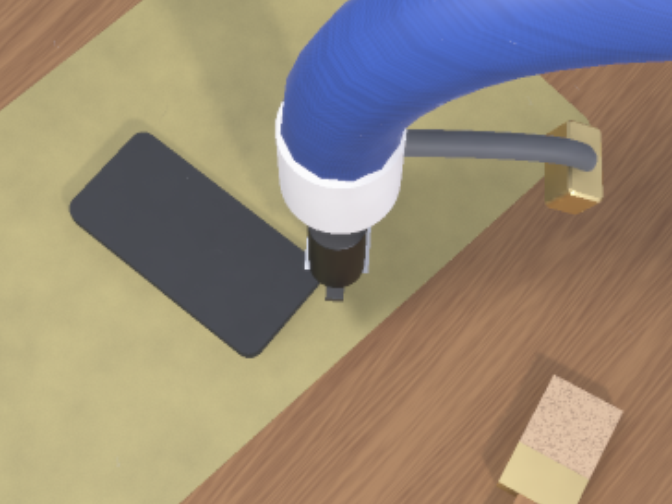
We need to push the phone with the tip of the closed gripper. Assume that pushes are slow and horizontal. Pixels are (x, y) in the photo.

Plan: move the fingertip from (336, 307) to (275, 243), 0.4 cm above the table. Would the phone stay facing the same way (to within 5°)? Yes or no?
No
